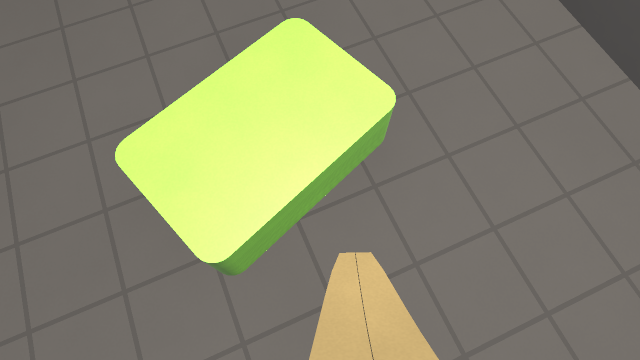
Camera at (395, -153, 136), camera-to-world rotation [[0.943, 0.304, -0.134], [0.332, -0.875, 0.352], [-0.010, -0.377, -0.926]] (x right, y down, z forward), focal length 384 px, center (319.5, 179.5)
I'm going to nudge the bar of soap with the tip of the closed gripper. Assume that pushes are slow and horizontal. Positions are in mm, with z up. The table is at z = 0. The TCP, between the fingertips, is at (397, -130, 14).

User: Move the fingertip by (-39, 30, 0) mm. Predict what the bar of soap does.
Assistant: It slides along with almost no turn.

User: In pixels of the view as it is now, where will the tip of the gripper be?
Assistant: (273, 146)

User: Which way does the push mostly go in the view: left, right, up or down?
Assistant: up

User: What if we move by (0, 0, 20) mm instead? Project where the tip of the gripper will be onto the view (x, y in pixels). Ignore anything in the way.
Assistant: (359, 251)

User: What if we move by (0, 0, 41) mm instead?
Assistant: (368, 231)

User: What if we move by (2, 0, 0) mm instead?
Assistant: (360, 266)

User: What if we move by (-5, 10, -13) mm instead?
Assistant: (347, 238)
